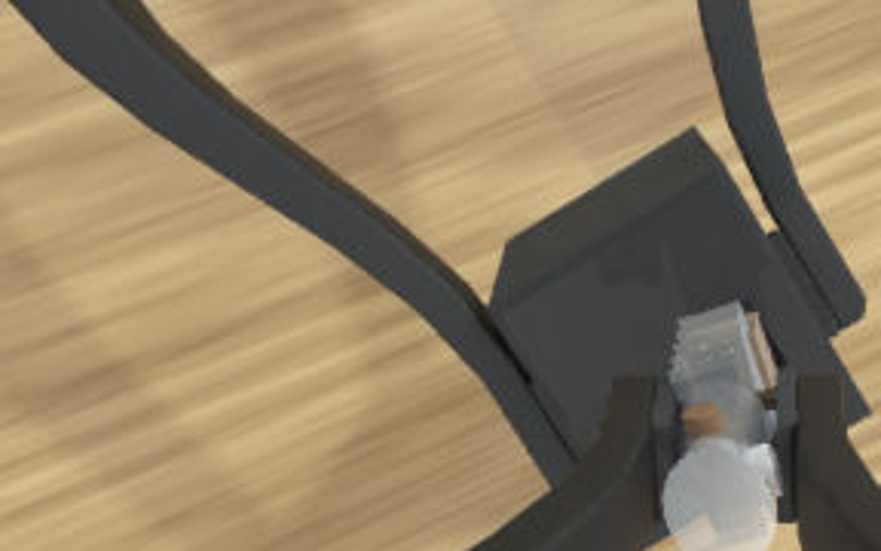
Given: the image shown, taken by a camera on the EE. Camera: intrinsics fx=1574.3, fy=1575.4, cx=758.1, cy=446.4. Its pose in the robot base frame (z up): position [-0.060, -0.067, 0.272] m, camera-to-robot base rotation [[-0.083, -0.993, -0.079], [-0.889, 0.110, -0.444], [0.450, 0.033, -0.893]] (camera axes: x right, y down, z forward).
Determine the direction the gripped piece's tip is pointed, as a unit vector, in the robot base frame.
[0.31, -0.46, -0.83]
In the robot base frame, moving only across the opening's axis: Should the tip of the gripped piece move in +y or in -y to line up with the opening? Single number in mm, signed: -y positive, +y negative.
+0.8
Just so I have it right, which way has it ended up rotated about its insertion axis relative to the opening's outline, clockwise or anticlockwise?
Clockwise
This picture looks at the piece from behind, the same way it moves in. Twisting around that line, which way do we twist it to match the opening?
Counterclockwise.
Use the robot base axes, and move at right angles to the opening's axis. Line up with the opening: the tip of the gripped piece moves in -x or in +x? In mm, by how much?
-x, 1.2 mm
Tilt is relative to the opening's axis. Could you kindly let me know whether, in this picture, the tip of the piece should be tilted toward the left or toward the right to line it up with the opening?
The tip should be tilted toward the left.
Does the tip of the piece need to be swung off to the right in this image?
No.
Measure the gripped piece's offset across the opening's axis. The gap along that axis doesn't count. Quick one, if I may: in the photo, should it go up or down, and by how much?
Down, 1.2 mm
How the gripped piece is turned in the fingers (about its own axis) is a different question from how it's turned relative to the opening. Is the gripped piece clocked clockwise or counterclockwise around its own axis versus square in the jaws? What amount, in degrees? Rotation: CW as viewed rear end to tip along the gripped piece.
Counterclockwise, 17.8°
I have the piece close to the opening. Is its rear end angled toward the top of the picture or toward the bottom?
Bottom
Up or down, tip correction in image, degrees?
Down 6.2°
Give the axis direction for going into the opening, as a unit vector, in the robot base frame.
[0.21, -0.36, -0.91]
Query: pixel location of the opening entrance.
(734, 351)
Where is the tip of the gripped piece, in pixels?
(732, 354)
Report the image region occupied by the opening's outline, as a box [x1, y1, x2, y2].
[679, 297, 788, 405]
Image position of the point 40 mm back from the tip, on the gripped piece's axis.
(720, 496)
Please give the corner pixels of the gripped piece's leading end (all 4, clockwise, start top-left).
(687, 333), (754, 312), (776, 375), (710, 395)
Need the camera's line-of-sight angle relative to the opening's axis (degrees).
14.0°
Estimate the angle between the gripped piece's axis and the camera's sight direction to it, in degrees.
19.3°
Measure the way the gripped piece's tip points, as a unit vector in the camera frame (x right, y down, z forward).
[0.01, -0.38, 0.92]
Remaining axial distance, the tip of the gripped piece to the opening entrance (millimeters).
Unclear from nearly end-on: roughly 0 to 10 mm. A side view would settle it.
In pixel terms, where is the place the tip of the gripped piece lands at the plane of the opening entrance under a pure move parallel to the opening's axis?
(727, 342)
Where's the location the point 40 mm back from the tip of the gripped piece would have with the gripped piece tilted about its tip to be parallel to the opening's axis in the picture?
(772, 452)
